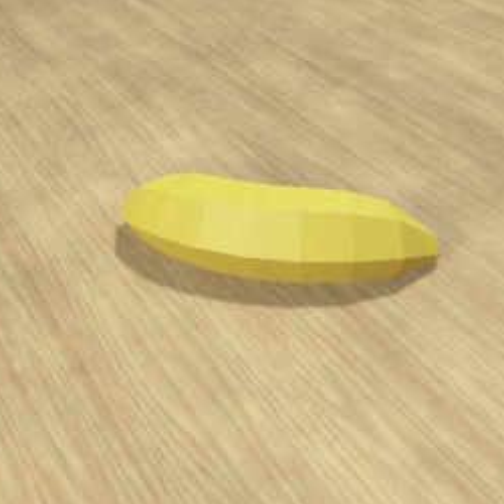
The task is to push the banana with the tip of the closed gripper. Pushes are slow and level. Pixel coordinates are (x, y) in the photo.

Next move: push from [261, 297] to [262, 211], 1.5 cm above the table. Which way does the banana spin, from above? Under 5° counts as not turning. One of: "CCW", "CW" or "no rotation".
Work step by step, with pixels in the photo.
In the photo, it goes mostly up.
The center of mass is at [264, 228]. Projected to the push's height, it's at [264, 223].
The push's line passes through the center of mass.
Pushing up, through the center of mass, slides it with almost no turn.
Answer: no rotation
